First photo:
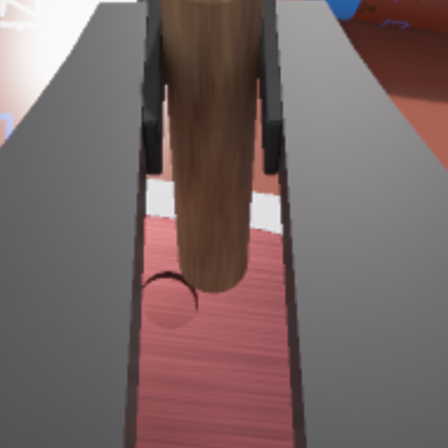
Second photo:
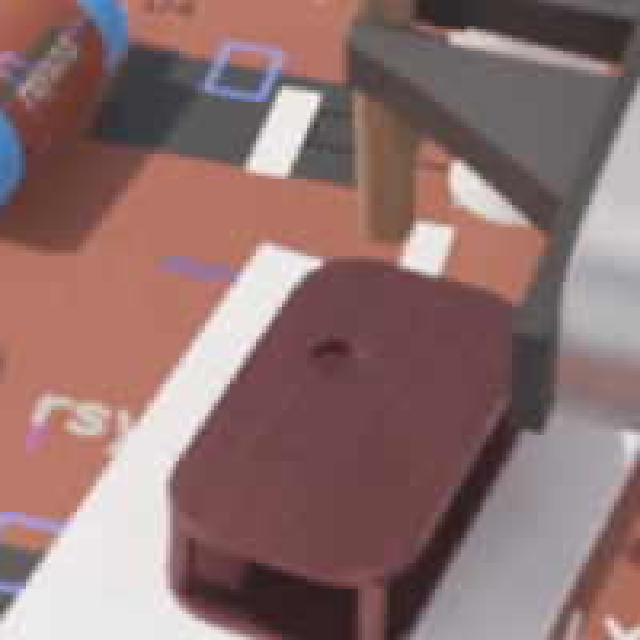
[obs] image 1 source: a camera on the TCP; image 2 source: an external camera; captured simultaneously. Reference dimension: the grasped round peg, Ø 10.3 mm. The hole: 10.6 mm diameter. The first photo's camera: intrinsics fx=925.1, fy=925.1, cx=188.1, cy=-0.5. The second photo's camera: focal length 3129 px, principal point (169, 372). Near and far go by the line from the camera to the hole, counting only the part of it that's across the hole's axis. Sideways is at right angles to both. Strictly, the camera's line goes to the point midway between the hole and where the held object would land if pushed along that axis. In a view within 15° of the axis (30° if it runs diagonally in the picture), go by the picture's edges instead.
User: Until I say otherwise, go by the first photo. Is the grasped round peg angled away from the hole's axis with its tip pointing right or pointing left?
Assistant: right

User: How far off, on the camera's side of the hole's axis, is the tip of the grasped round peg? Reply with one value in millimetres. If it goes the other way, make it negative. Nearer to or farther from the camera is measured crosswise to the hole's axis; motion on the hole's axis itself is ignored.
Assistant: 5.8

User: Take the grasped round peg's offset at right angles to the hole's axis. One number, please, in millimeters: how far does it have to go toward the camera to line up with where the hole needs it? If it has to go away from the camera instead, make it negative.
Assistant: -5.8 mm

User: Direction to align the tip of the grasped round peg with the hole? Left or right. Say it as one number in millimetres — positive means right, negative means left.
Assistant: -4.4

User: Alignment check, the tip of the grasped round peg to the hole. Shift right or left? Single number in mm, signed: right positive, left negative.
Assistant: -4.4
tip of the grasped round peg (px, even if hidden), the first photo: (213, 261)
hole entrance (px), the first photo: (169, 299)
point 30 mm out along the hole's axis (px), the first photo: (196, 223)
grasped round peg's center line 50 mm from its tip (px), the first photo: (211, 58)
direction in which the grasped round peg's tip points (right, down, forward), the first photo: [0.02, 0.65, 0.76]
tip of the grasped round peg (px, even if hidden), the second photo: (387, 226)
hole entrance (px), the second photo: (339, 359)
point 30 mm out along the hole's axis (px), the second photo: (346, 233)
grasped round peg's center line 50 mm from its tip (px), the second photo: (383, 25)
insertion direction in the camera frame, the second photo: [-0.01, 0.75, 0.66]
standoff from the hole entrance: 32.0 mm
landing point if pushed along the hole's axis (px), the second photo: (378, 361)
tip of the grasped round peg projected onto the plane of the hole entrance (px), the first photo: (181, 339)

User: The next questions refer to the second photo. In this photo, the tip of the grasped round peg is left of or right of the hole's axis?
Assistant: right

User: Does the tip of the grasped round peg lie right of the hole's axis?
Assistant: yes
